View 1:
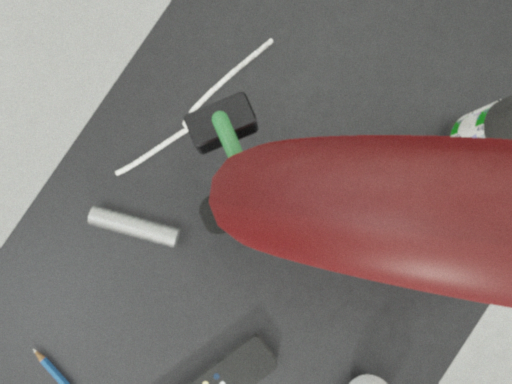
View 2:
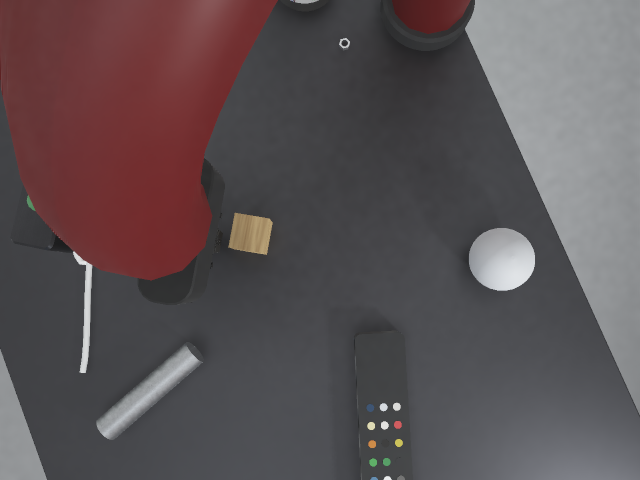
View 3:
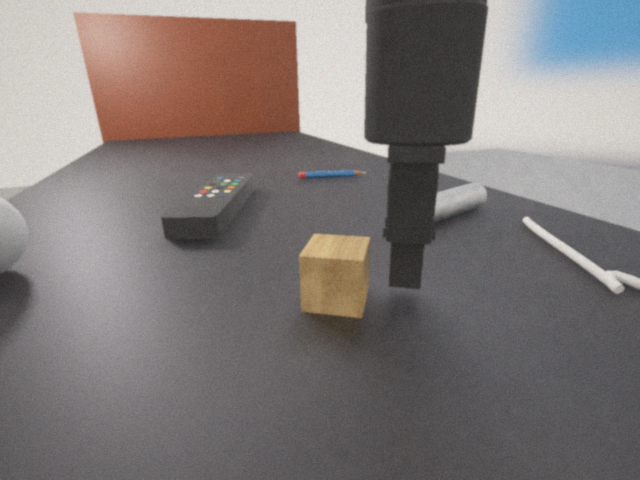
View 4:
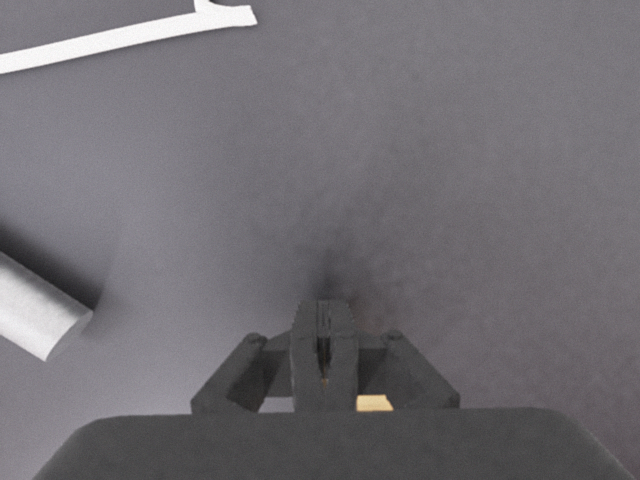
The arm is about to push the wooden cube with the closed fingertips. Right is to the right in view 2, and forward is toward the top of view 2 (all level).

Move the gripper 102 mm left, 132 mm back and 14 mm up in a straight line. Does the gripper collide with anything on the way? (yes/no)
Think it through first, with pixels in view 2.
Path of the gripper's tip: (212, 241) to (93, 386)
Height above the table: 9 mm to 24 mm
Nothing is in the way.
Answer: no
